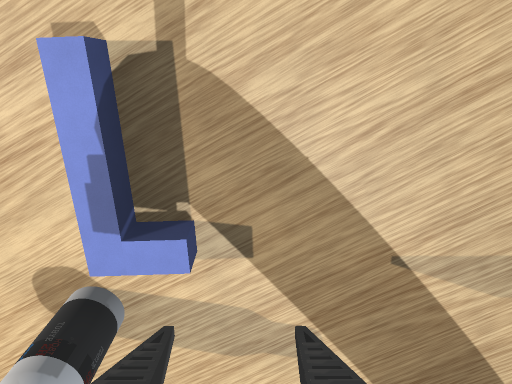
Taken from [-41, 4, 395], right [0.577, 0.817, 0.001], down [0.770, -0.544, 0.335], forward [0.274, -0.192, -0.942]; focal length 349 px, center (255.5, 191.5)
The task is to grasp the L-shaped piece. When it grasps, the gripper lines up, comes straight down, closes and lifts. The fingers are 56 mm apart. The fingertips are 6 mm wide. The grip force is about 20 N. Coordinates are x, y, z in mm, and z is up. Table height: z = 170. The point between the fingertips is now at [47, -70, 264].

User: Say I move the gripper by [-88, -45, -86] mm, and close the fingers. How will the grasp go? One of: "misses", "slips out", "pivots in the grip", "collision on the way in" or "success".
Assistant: success

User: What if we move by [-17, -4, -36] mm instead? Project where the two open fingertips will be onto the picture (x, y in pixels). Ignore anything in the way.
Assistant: [163, 268] and [265, 267]

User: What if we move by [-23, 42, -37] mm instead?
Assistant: [224, 214] and [331, 214]
